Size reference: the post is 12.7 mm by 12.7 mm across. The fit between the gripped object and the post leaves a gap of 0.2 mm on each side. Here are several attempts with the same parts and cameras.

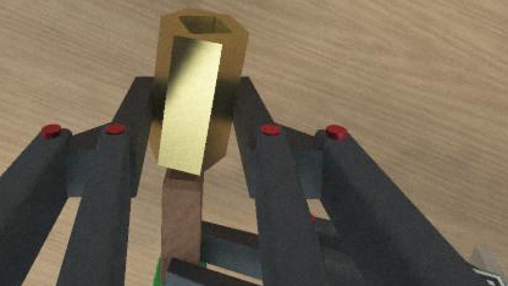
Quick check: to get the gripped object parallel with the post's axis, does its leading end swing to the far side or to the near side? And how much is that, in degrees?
near side, 6.9°
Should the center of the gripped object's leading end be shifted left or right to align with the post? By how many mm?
0 mm
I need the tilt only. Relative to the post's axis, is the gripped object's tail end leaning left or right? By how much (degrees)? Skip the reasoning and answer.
right, 5.4°

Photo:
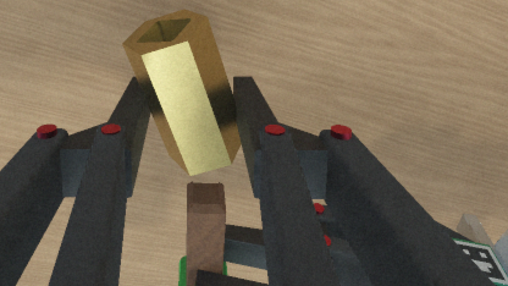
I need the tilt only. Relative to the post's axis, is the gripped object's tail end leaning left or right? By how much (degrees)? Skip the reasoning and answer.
left, 18.1°

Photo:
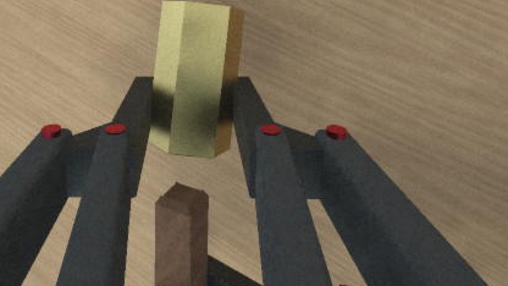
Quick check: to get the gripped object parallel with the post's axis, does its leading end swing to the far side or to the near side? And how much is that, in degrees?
far side, 10.8°
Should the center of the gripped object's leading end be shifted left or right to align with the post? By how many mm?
left, 2 mm
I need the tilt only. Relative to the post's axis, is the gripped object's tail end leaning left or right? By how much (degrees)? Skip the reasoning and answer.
right, 5.6°

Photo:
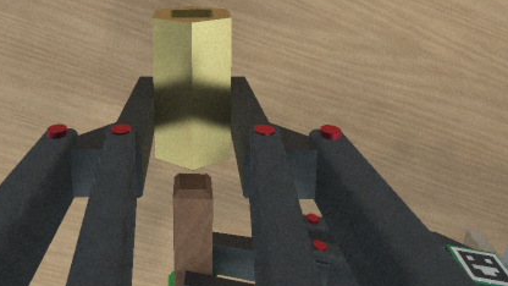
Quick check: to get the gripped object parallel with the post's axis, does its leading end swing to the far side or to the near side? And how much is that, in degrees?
0.0°
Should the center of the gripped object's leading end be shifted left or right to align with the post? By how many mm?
0 mm
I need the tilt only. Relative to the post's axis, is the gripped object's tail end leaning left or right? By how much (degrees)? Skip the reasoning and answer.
0.0°
